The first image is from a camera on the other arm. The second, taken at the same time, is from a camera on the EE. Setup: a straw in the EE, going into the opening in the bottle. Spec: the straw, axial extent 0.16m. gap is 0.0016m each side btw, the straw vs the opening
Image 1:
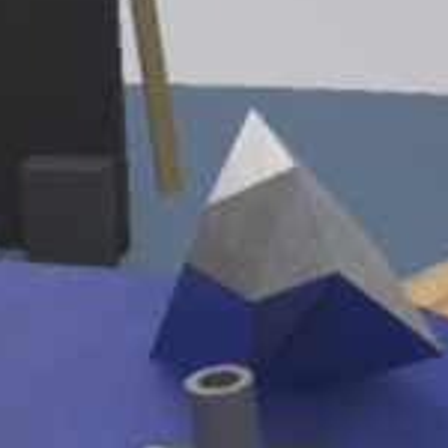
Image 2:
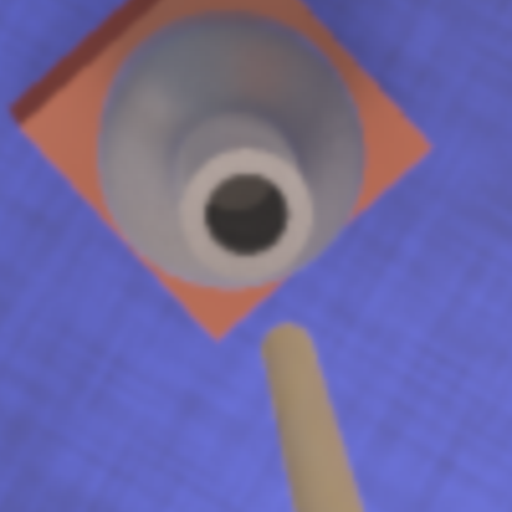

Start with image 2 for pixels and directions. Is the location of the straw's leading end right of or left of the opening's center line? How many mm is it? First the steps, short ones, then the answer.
Tip at [287, 349], opening at [246, 214]
Gap along the axis ≈ 32.0 mm
Pushed straight in, it lands at [270, 287]
Its miss has a component of 24.3 px right
Scale that way ≈ 11.35 px/mm
Offset = 24.3 / 11.35 = 2.1 mm
So: right, 2.1 mm
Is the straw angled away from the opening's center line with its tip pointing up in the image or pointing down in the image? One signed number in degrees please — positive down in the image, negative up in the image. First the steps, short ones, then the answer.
Tip at [287, 349]
50 mm back along its center line: [315, 459]
If it were straight, that would be at [321, 478]
The difference has a component of 18.8 px up in the image
At about 14.94 px/mm, that's 18.8 / 14.94 = 1.3 mm
Its back end leans asin(1.3 / 50) = 1° that way, so its tip points down in the image
So: 1
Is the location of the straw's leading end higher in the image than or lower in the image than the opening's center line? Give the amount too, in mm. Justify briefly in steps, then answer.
Tip at [287, 349], opening at [246, 214]
Gap along the axis ≈ 32.0 mm
Pushed straight in, it lands at [270, 287]
Its miss has a component of 73.3 px down in the image
Scale that way ≈ 11.24 px/mm
Offset = 73.3 / 11.24 = 6.5 mm
So: lower, 6.5 mm
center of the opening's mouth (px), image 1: [219, 379]
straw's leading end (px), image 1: [170, 191]
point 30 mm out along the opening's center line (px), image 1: [195, 208]
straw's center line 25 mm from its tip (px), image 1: [148, 42]
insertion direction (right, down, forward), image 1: [0.18, 0.94, 0.30]
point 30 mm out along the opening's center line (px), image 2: [259, 264]
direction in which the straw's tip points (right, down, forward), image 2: [-0.03, -0.10, 0.99]
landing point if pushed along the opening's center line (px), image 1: [196, 369]
